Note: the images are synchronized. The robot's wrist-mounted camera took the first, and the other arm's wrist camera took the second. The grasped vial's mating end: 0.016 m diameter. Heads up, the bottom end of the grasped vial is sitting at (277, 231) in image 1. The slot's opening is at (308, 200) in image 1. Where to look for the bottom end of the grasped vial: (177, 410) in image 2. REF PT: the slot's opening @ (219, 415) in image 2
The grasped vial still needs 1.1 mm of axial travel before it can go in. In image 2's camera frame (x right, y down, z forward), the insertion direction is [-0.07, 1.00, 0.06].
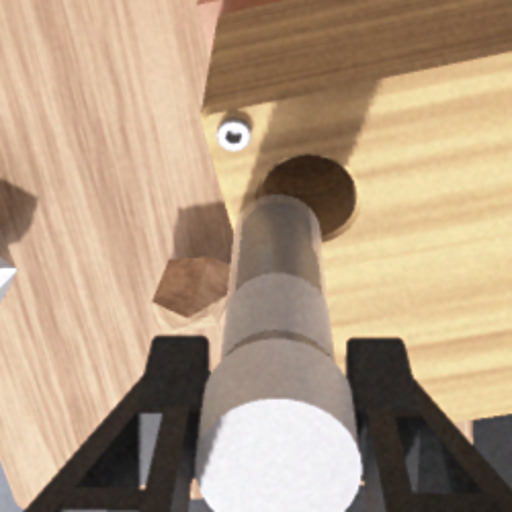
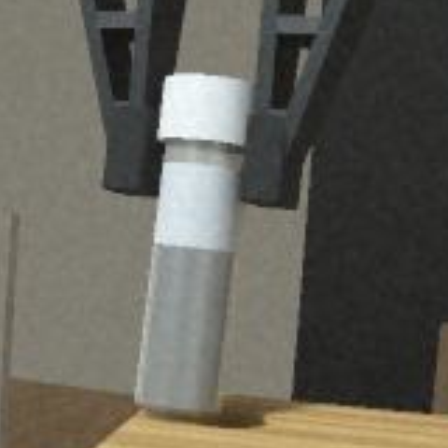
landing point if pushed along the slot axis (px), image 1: (277, 227)
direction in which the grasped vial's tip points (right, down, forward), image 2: [-0.12, 0.99, -0.07]
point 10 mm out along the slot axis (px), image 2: (223, 362)
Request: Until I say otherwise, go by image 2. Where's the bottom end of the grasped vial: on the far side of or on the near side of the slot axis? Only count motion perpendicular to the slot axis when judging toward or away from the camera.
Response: near side
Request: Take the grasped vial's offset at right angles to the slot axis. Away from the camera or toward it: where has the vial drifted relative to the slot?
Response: Toward it
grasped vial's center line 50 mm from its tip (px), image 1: (277, 410)
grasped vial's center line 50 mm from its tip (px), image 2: (209, 139)
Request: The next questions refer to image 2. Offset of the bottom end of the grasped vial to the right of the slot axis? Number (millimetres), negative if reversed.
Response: -7.7
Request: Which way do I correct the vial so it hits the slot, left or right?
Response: right
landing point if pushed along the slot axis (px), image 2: (177, 416)
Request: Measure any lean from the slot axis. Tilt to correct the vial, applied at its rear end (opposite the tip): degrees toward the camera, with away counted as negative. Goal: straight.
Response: 7°
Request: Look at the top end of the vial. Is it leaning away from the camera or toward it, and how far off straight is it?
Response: Away from the camera, 7 degrees
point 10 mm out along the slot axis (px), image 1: (311, 231)
